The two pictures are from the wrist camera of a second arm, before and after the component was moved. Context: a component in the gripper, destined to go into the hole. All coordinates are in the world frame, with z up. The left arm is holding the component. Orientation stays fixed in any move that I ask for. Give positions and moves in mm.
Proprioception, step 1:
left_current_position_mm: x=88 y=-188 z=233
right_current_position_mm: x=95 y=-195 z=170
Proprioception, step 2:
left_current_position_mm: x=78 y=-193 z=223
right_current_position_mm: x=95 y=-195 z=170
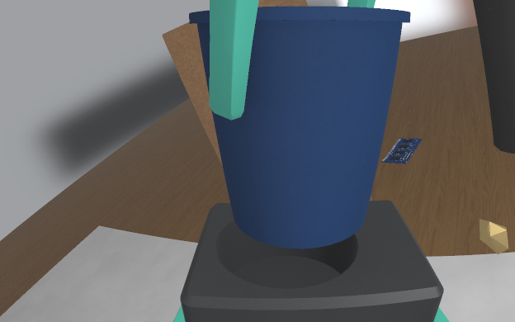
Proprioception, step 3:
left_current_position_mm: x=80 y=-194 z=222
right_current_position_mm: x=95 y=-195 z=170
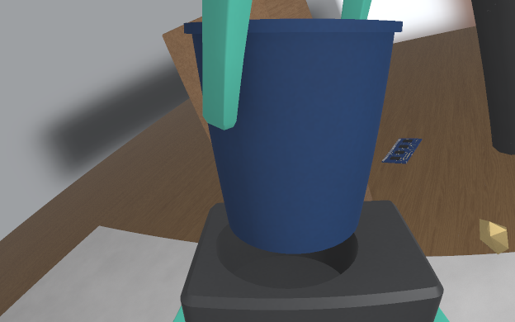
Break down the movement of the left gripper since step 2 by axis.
x=2 y=-1 z=-1
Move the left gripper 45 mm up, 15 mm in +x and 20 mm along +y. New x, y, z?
x=95 y=-174 z=267
